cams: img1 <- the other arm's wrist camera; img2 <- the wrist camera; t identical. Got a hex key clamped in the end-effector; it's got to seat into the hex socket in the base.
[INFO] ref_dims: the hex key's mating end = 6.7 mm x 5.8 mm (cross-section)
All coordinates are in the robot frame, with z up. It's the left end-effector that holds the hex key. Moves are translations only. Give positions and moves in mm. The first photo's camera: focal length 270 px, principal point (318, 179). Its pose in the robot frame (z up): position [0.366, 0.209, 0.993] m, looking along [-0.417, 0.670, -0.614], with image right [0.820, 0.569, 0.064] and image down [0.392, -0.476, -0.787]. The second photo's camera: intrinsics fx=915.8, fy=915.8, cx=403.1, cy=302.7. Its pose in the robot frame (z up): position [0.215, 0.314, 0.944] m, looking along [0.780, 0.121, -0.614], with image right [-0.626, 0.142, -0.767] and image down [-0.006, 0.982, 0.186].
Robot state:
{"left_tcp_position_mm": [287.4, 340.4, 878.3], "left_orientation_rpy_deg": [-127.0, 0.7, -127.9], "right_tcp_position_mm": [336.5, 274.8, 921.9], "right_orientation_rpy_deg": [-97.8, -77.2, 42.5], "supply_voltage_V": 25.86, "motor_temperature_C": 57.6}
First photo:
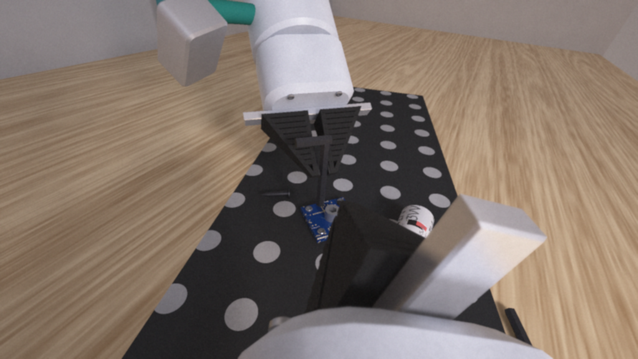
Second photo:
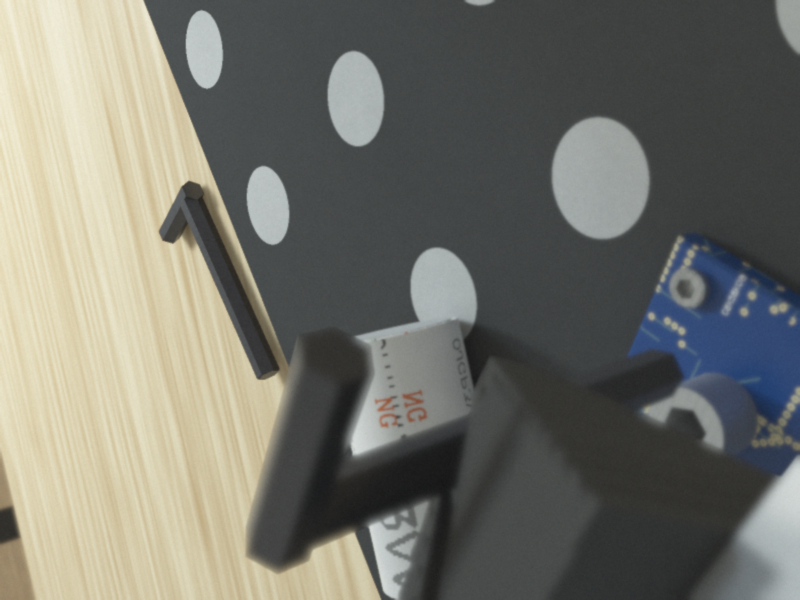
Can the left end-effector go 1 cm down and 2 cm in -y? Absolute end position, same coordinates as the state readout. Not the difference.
[287.4, 320.4, 868.3]

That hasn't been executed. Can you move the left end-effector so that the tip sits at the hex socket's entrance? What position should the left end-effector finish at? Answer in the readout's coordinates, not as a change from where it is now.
[293.1, 351.8, 867.5]
